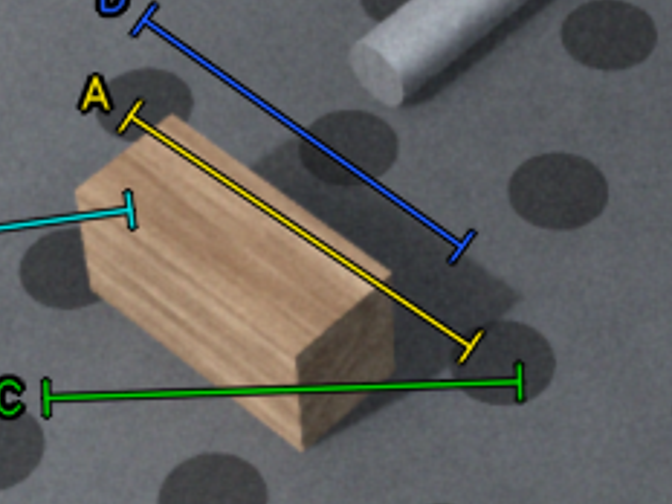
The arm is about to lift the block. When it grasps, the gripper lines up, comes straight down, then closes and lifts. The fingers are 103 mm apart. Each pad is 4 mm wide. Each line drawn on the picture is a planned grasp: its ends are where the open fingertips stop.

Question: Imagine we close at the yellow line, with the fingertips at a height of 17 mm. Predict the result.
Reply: The fingers miss it, and close on air.
